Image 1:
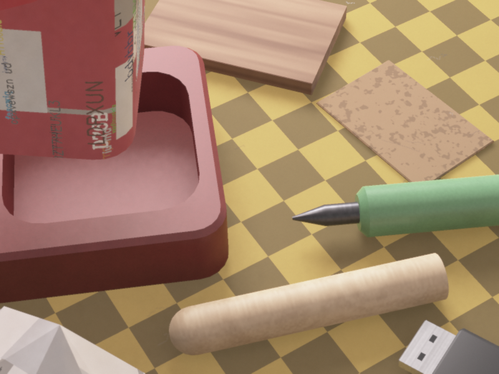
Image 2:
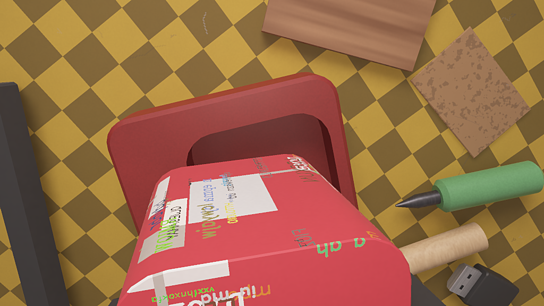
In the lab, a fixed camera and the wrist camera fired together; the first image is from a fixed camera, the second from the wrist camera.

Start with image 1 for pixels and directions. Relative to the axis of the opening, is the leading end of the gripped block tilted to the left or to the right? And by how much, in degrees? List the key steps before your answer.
Leading end at (44, 86)
20 mm back along its center line: (39, 26)
If it were straight, that would be at (30, 26)
The difference has a component of 8.6 px to the right
At about 4.21 px/mm, that's 8.6 / 4.21 = 2.0 mm
Its tail end leans asin(2.0 / 20) = 6° that way, so its leading end points to the left
Final answer: 6° left
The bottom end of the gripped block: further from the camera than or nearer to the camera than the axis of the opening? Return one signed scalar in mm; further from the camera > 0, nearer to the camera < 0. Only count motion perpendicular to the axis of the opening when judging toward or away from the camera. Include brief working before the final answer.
Image 1: leading end at (44, 86), opening at (99, 142)
Image 2: leading end at (241, 236), opening at (268, 192)
Let g be the gap along the axis, d the offset away from image 1's camera, and s the offset to the right in image 1
s ≈ -11.0 mm
In image 1 it looks 16.6 mm out along the axis: 0.69 g + 0.73 d + 0.02 s = 16.6
In image 2 it looks 11.4 mm out along the axis: 0.37 g - 0.92 d - 0.14 s = 11.4
Solving: g = 25.1 mm, d = -0.6 mm
Final answer: -0.6
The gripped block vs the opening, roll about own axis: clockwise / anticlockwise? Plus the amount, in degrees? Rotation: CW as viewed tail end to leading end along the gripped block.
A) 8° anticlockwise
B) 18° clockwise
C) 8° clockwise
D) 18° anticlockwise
C
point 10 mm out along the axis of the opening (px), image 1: (94, 117)
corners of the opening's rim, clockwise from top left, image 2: (178, 141), (324, 106), (349, 237), (217, 270)
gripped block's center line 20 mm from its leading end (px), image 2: (250, 270)
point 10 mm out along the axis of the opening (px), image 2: (270, 202)
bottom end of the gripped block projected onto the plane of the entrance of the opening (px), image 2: (241, 204)
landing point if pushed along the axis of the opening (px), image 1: (59, 152)
